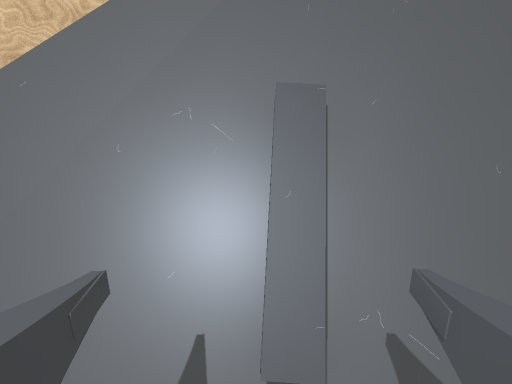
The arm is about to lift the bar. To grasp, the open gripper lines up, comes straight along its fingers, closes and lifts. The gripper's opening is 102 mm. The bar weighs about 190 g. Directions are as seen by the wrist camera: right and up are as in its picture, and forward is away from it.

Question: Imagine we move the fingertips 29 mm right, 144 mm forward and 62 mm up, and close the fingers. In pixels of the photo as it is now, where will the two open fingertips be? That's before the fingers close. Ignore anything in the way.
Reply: (229, 150) and (360, 149)

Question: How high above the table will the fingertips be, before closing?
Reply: 8 mm

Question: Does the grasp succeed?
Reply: Yes.

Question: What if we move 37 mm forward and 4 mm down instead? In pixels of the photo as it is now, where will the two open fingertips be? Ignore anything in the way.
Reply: (145, 267) and (371, 266)

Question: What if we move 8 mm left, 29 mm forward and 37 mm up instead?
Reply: (120, 175) and (360, 173)

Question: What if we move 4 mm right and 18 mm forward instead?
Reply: (138, 268) and (397, 267)

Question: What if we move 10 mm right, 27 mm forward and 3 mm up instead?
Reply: (161, 256) and (403, 254)

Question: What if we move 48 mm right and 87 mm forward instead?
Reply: (252, 242) and (421, 241)

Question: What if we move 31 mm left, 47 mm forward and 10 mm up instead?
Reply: (89, 234) and (300, 233)
